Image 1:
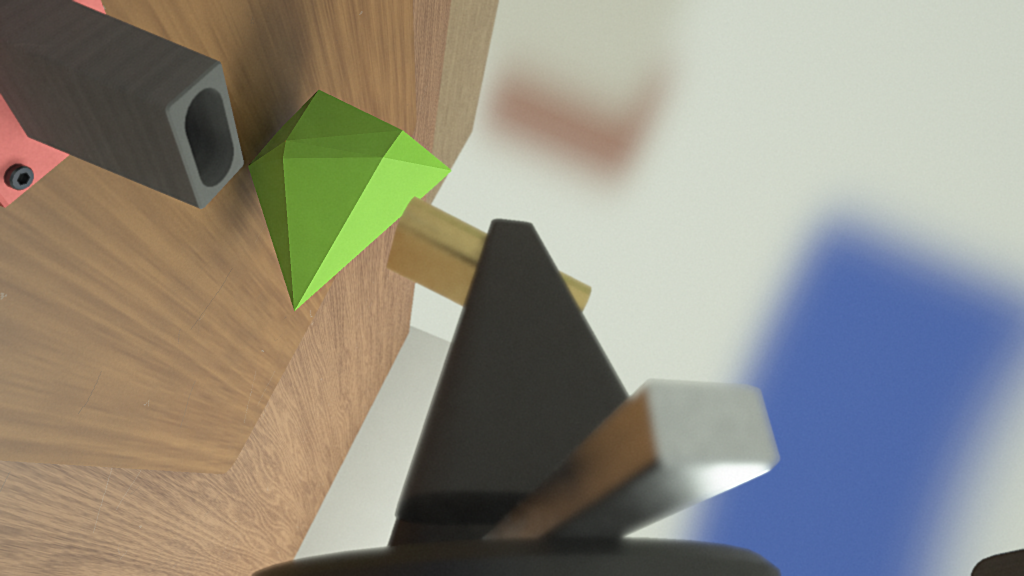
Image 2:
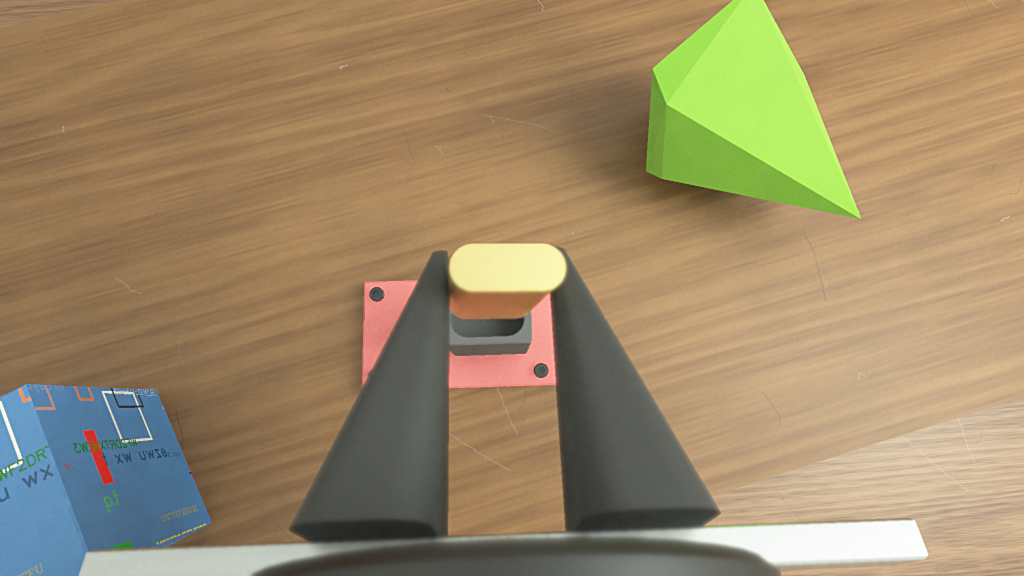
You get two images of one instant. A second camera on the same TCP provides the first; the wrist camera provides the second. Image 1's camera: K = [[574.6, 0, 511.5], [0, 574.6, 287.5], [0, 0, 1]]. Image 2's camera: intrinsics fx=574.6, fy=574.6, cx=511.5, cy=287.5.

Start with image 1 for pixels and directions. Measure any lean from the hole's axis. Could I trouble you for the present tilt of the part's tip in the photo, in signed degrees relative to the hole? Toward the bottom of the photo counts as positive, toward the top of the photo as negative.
-4.5°
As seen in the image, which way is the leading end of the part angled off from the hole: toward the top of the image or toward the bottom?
top
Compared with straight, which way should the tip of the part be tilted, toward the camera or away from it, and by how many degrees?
Away from the camera, 3.8°
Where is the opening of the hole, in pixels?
(211, 140)
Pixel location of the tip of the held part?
(400, 233)
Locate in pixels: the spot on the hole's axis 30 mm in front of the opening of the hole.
(346, 196)
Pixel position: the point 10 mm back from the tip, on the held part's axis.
(444, 256)
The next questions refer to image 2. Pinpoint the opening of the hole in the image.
(487, 318)
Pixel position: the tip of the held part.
(491, 301)
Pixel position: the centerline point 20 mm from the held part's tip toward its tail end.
(498, 286)
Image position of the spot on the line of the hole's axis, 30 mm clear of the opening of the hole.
(484, 302)
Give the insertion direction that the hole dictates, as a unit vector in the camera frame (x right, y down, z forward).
[-0.02, 0.20, 0.98]
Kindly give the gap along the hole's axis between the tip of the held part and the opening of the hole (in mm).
43.0
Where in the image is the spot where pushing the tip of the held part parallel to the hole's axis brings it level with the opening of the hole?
(493, 325)
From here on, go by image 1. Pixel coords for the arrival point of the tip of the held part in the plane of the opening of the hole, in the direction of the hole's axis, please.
(207, 153)
